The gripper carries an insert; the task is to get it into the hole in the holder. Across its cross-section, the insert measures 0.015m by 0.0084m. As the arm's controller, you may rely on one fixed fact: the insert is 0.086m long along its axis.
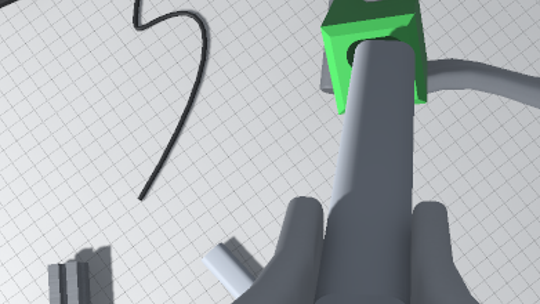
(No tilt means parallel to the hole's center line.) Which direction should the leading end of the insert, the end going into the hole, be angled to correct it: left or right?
right
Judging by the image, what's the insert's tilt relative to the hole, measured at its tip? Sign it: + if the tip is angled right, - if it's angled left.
-2.2°
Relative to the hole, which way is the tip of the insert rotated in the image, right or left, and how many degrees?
Left, 2.2 degrees
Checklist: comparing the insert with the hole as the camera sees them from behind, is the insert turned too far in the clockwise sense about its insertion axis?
Yes
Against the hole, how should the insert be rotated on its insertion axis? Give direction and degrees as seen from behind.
Anticlockwise 11.3°
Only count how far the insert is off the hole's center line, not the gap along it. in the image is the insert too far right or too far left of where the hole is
too far right
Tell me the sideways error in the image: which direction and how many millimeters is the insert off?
Right, 2.3 mm
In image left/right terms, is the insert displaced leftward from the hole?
No
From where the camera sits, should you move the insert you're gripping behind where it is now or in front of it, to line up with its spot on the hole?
Behind
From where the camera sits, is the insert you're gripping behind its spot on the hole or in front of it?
In front
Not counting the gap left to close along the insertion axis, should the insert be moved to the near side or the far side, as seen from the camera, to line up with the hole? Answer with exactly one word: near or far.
far
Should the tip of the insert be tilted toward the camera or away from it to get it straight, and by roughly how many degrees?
Away from the camera, 9.4°
